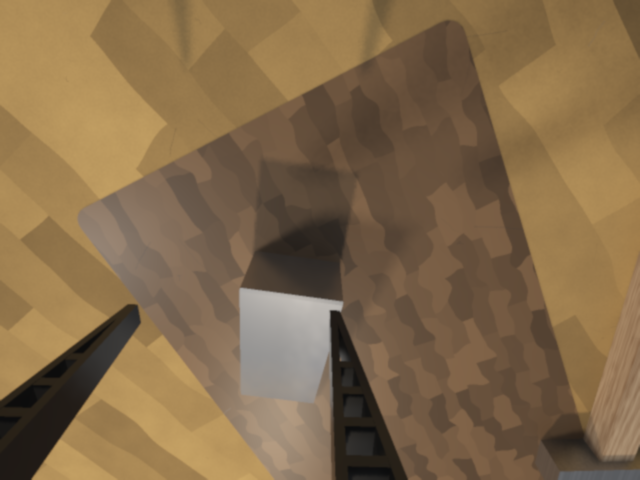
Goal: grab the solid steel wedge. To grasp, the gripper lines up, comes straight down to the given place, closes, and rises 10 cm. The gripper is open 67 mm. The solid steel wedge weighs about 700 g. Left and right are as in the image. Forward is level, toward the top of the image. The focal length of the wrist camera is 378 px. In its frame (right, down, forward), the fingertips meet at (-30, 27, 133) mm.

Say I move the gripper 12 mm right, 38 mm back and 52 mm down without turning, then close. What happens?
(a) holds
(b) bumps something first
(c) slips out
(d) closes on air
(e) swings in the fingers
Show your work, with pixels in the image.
Open fingertips: (220, 318) and (349, 322)
Their height above the table: 13 mm
Way in: clear.
The fingers overlap it by 16 mm from their tips.
Width at the pads: 45 mm
Once gripped, the pads press on it about 5° from head-on.
Weight: about 700 g
Center of mass: (287, 325), 4 mm horizontally from the middle of where it's gripped
The pads can hold that.
Answer: a

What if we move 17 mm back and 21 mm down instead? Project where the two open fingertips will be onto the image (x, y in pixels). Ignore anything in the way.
(169, 320) and (328, 324)

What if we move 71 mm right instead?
(341, 314) and (531, 320)

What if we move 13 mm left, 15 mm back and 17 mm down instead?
(132, 320) and (295, 325)
